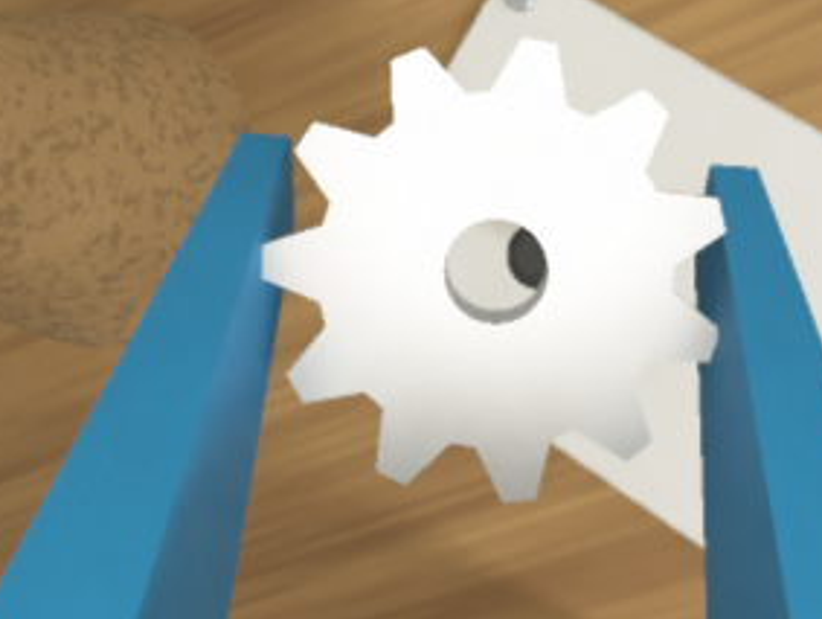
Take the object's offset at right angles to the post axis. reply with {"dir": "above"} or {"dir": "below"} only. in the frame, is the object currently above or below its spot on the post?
{"dir": "below"}
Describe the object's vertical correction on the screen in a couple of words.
Move it up
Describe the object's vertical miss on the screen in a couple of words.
Too far down
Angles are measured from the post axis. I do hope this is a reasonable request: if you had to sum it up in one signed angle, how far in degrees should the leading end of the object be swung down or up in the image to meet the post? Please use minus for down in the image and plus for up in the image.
-5°
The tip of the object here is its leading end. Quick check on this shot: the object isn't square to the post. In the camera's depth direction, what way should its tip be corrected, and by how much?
Toward the camera, 20°
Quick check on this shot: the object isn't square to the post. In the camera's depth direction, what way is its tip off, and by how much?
Away from the camera, 20°
